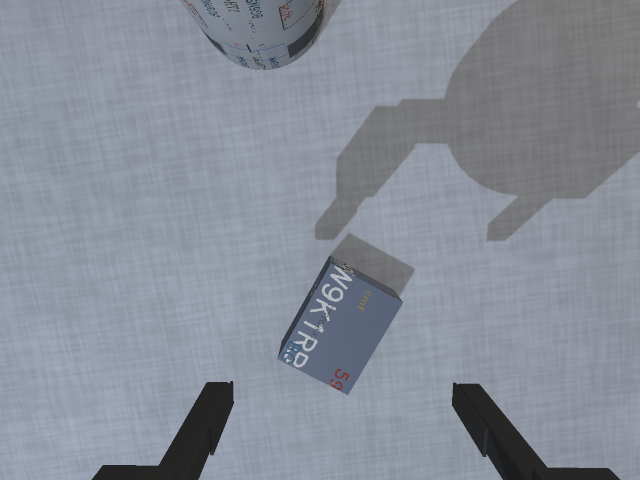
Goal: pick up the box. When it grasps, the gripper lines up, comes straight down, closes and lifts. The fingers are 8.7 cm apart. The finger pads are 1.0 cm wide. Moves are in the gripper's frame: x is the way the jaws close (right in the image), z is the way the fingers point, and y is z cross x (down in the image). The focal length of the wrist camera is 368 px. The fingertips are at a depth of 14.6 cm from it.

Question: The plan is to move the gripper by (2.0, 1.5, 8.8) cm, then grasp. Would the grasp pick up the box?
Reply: No

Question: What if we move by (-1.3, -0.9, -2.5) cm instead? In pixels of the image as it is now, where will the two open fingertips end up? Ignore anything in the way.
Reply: (176, 407) and (442, 409)

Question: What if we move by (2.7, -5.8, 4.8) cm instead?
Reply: (307, 233) and (479, 235)

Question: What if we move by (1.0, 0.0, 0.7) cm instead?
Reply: (261, 383) and (470, 384)

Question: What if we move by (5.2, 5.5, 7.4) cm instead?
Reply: (347, 408) and (487, 409)

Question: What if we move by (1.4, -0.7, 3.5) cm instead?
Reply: (277, 340) and (455, 341)

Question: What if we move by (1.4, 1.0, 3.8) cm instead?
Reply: (278, 369) and (450, 370)

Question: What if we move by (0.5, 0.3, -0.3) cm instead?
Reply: (244, 404) and (467, 406)
